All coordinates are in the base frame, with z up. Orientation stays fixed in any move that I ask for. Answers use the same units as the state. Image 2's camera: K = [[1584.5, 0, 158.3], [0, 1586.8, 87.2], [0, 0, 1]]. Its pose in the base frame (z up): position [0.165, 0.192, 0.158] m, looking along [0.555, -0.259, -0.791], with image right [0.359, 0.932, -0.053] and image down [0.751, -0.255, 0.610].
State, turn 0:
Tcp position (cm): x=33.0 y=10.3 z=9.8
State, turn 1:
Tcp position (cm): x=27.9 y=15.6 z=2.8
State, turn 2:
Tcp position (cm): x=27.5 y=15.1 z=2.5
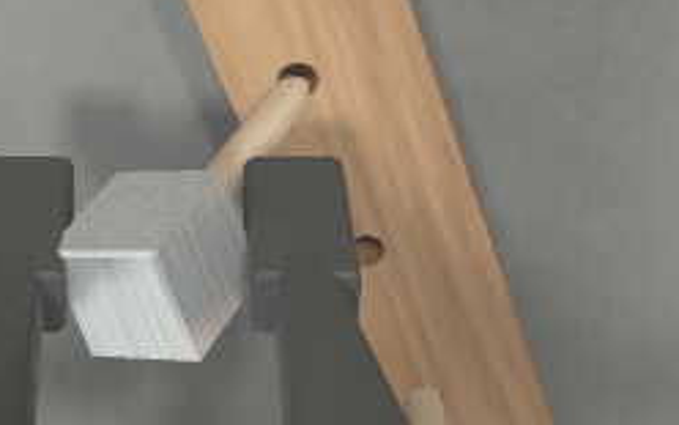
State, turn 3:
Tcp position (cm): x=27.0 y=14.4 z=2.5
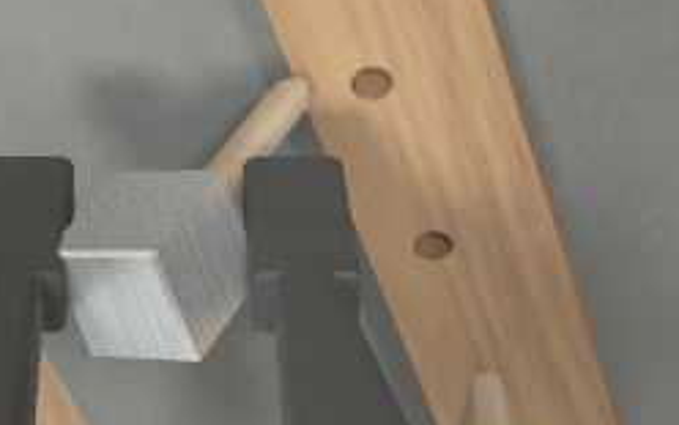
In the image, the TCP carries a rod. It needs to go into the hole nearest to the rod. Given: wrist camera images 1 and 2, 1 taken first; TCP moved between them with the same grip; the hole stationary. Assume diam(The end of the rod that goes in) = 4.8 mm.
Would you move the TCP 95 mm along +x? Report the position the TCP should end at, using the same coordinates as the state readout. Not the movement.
x=36.5 y=14.4 z=2.5
